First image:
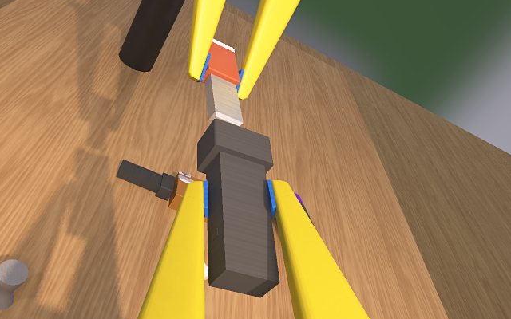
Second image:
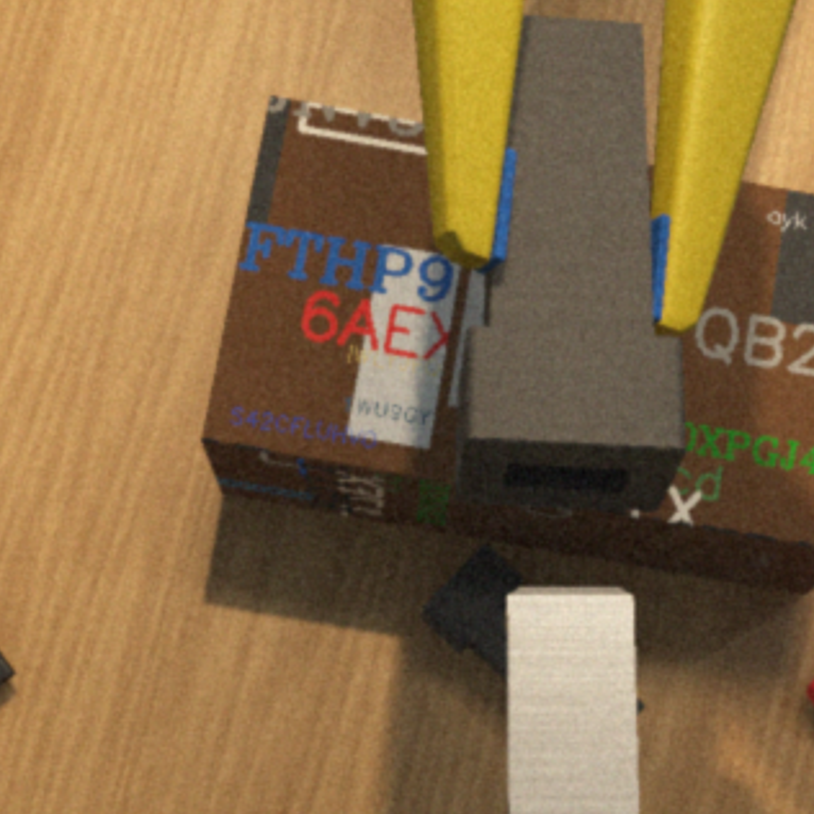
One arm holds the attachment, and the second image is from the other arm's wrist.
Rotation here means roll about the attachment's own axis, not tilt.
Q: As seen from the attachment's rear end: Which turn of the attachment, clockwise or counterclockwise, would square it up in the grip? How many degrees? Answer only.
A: Counterclockwise, 27°
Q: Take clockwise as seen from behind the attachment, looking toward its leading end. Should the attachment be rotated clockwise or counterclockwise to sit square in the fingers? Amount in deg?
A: Counterclockwise, 27°
